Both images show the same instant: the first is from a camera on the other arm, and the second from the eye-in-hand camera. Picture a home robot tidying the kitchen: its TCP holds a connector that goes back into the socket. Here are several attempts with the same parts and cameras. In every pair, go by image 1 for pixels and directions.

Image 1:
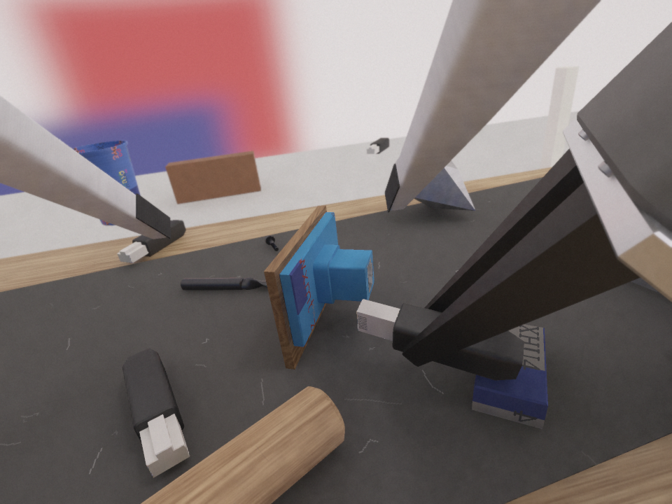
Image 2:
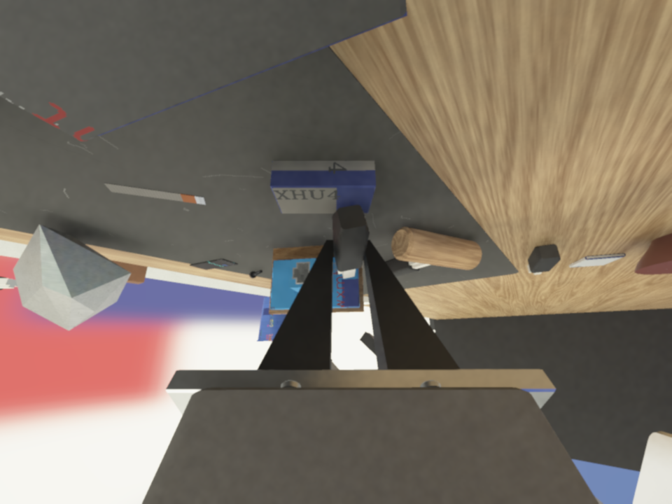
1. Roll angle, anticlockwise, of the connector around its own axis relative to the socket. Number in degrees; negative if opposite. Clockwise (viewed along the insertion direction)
12
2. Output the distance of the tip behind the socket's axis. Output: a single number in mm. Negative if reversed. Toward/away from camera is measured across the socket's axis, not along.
-21.6
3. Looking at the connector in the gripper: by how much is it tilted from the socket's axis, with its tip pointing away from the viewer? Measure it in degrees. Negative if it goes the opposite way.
4
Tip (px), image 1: (360, 314)
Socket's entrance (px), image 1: (369, 275)

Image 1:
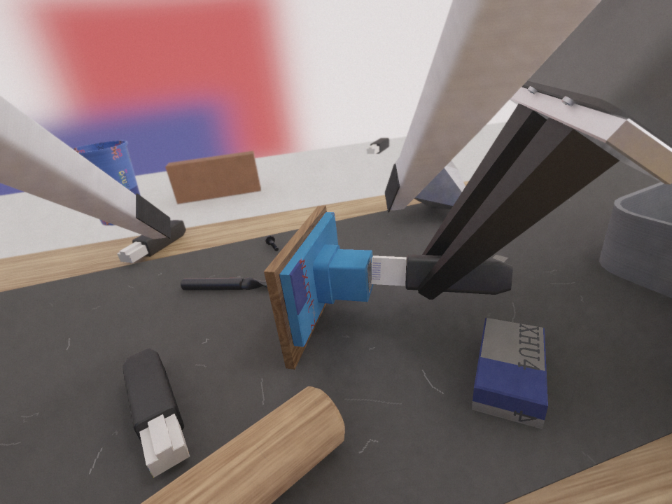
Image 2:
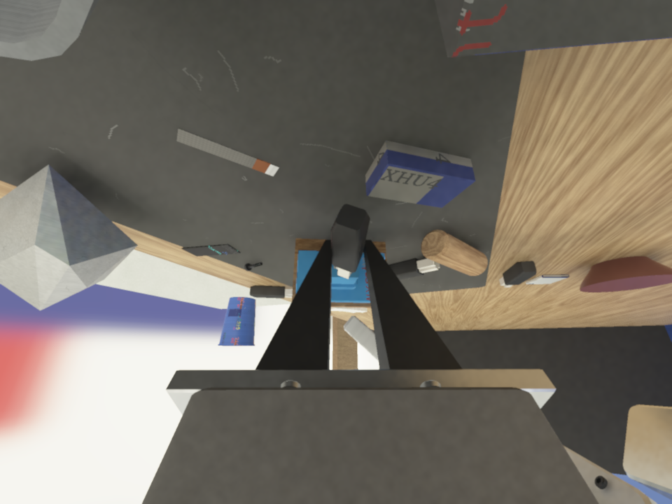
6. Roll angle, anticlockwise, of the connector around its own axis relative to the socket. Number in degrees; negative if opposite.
-22
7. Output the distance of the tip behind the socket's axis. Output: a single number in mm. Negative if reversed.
-3.0
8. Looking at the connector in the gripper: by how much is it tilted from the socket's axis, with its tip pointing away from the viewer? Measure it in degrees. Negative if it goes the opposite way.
-7
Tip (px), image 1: (371, 269)
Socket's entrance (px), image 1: (369, 275)

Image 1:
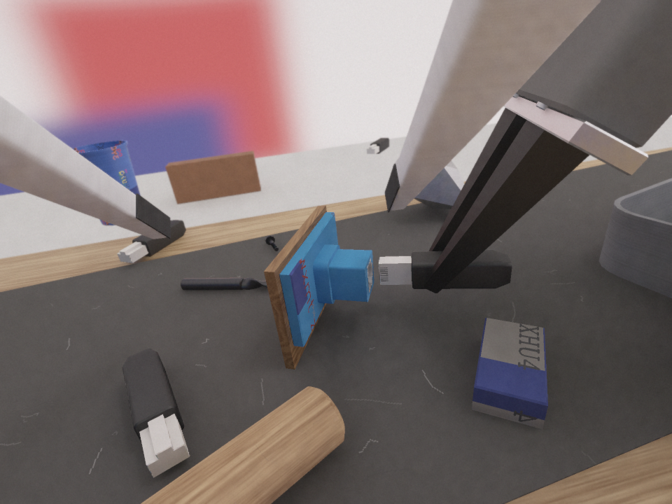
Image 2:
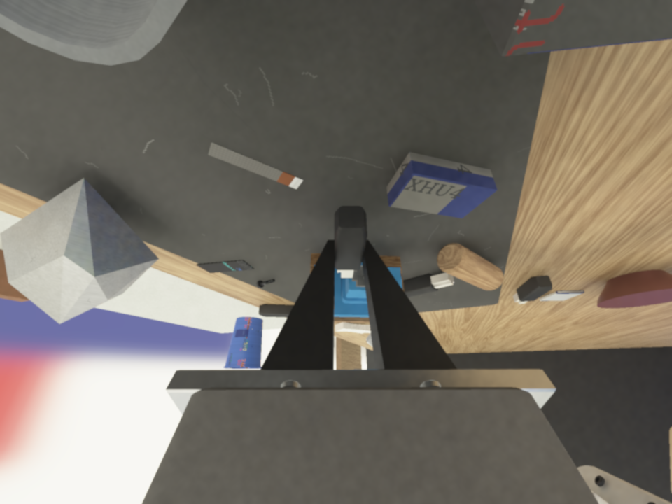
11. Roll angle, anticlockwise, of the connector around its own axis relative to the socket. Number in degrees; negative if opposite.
0
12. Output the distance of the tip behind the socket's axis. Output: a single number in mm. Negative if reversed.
10.3
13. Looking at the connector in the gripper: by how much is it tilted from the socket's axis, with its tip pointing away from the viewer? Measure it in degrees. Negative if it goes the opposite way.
-4
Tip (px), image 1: (379, 270)
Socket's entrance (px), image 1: (369, 275)

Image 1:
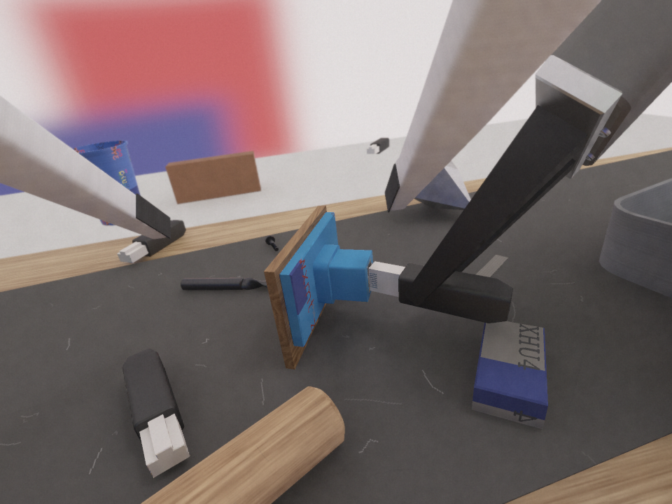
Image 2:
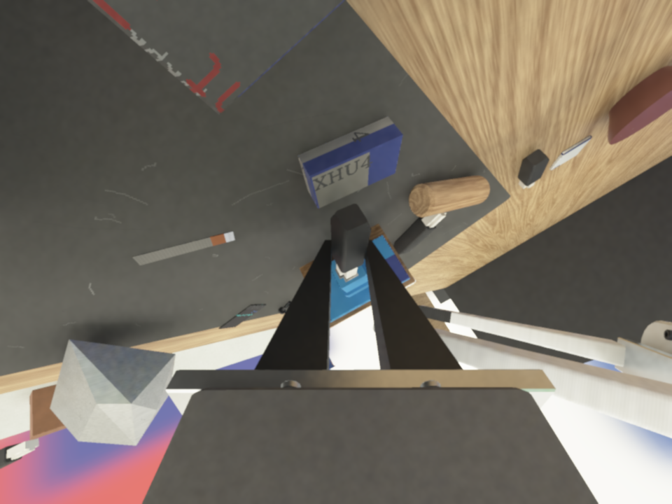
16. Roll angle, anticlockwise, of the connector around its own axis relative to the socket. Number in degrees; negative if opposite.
0
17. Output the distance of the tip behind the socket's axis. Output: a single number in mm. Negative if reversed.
0.0
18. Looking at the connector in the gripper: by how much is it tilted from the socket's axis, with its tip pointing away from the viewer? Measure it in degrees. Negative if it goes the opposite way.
12
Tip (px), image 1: (371, 275)
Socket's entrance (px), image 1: (369, 275)

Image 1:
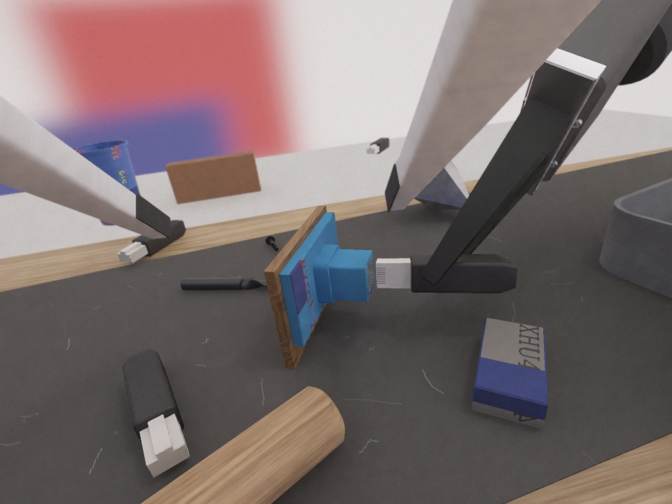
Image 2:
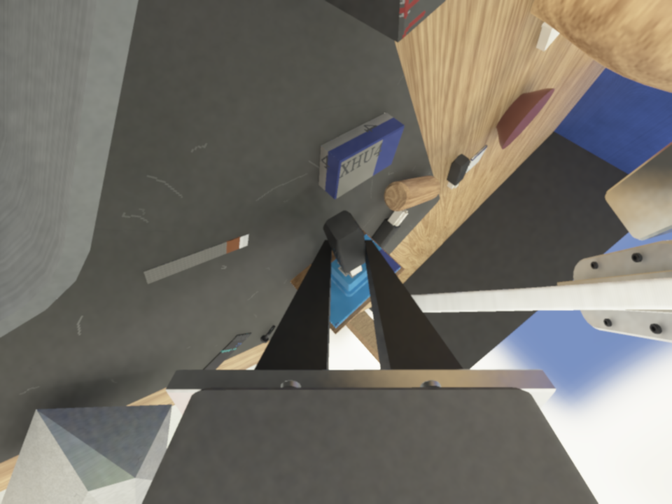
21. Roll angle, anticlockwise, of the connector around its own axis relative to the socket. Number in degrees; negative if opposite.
-12
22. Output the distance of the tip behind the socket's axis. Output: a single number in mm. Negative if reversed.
-1.1
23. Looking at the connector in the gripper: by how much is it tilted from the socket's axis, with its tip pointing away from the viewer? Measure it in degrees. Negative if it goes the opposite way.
-6
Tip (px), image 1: (376, 273)
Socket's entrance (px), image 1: (369, 275)
